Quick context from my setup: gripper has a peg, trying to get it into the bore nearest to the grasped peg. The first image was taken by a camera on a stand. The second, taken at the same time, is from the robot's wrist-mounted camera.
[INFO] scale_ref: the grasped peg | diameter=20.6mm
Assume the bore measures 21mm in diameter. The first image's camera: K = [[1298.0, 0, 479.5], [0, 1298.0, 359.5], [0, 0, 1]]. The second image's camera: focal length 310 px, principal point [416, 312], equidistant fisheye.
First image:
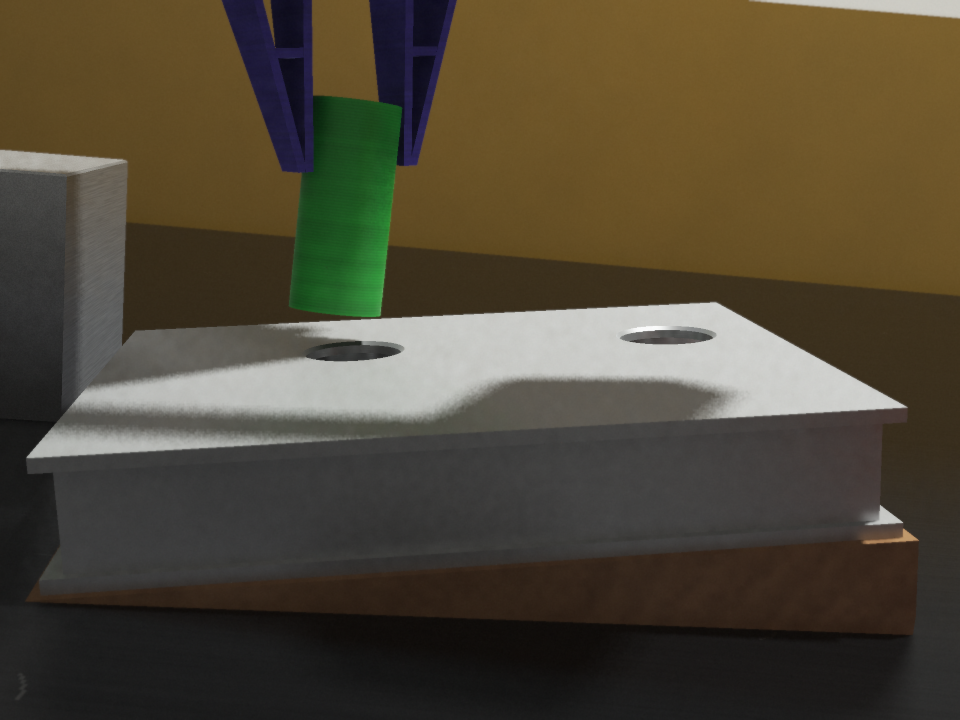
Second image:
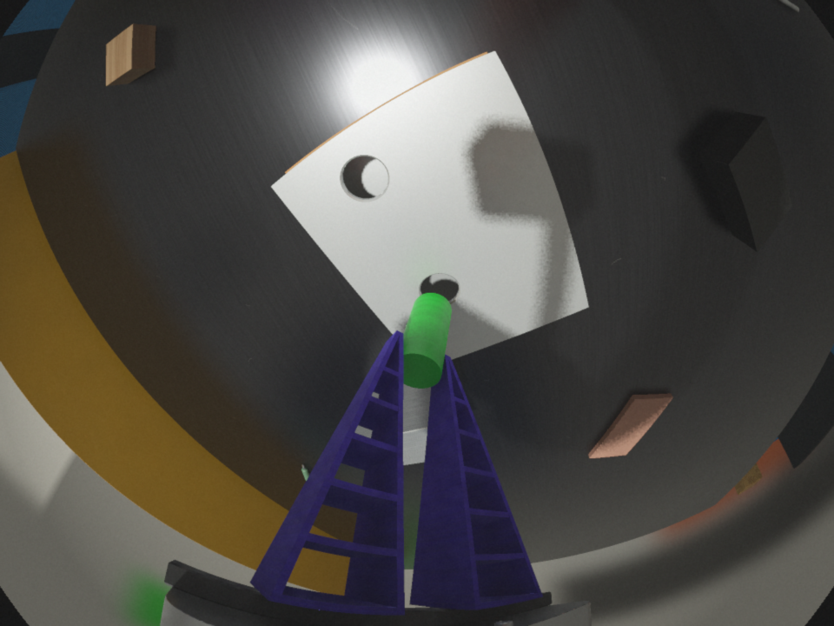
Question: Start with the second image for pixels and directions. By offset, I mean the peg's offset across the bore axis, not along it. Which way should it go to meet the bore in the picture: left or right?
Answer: Right
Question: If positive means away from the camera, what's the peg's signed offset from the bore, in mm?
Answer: +6.3 mm
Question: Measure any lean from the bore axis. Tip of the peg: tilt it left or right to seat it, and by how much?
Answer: Left by 8°
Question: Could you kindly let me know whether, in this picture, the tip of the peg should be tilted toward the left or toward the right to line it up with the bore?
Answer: The tip should be tilted toward the left.
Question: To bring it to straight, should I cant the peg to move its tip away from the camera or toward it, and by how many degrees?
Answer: Tip toward the camera, 6°
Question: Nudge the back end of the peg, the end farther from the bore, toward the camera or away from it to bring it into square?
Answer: Away from it
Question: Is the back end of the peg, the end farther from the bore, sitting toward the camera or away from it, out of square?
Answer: Toward the camera
